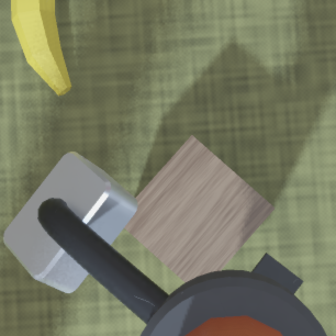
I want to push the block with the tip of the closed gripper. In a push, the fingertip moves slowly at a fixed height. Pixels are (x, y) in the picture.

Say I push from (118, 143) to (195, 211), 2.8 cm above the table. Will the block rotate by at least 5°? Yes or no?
No
